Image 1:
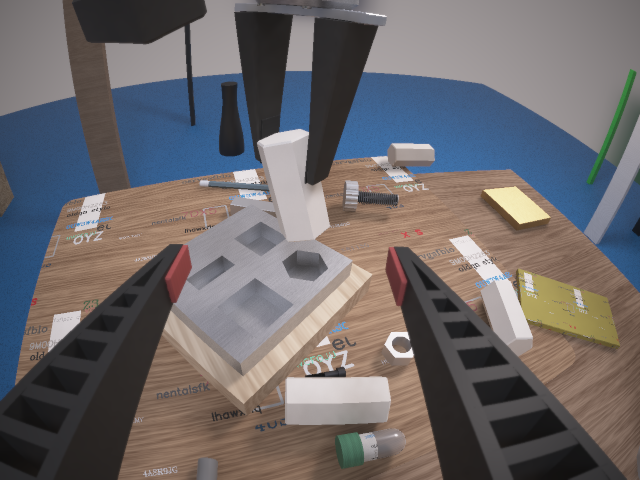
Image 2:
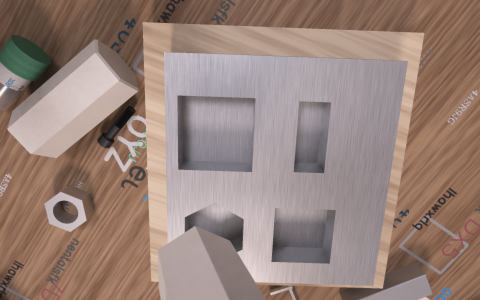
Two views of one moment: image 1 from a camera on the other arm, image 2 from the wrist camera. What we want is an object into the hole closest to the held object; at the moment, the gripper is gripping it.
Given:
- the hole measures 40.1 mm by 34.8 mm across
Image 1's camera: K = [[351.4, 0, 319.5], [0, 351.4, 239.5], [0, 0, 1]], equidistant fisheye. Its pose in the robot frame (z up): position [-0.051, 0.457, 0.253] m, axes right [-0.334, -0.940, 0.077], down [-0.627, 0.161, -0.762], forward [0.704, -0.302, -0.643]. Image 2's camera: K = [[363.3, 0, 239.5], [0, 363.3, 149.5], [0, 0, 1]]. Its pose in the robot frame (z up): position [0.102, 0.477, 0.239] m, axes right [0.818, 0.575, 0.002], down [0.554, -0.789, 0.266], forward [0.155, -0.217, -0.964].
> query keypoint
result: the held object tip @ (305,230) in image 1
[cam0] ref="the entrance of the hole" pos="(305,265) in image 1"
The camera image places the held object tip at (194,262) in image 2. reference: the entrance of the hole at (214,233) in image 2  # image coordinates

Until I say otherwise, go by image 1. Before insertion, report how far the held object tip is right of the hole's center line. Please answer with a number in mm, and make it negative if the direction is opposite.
-1.7
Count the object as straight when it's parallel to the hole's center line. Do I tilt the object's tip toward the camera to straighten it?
No.
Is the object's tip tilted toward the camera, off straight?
Yes.
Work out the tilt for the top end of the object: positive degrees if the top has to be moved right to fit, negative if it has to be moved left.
+15°
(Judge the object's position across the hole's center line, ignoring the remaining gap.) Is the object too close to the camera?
Yes.
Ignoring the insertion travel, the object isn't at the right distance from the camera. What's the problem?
It's too close to the camera.
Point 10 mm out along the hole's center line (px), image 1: (305,256)
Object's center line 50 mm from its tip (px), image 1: (290,167)
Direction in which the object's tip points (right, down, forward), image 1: [0.19, 0.85, 0.50]
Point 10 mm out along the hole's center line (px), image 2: (212,242)
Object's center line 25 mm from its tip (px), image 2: (206,295)
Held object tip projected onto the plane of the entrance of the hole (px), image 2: (204,216)
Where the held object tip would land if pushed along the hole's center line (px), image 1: (302,275)
